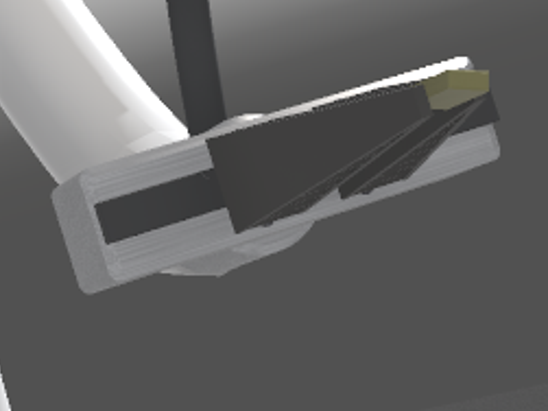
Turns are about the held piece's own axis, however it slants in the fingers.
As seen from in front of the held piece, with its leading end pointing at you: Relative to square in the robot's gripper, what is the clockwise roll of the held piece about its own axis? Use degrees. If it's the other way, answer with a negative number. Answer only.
19
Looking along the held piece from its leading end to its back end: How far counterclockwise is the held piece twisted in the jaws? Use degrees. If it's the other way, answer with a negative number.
-19
